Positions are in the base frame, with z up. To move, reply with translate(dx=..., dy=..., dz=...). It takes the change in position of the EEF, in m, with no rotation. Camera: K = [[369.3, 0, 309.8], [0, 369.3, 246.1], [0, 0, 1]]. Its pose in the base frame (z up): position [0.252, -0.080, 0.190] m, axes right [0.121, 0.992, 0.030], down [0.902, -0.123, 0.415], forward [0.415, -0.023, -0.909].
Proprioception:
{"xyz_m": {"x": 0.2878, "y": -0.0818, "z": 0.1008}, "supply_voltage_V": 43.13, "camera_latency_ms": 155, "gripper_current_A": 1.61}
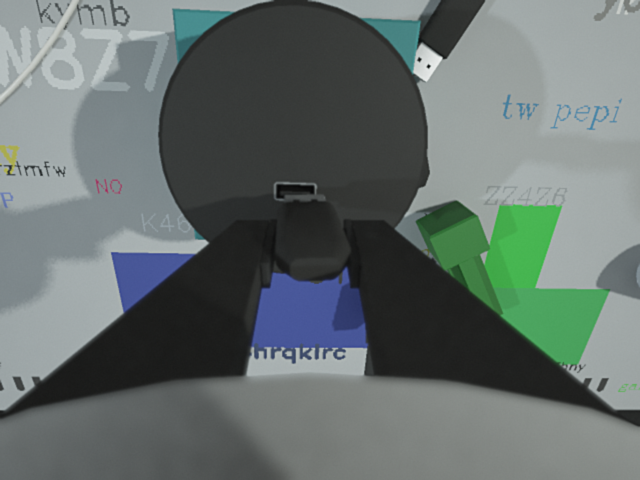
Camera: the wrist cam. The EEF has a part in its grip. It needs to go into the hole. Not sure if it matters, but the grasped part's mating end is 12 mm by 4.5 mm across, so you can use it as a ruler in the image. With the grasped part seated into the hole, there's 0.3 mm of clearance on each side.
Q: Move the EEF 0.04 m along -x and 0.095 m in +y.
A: translate(dx=-0.0400, dy=0.0950, dz=0.0000)
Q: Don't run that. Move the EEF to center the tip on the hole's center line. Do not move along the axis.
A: translate(dx=-0.0016, dy=-0.0026, dz=0.0000)
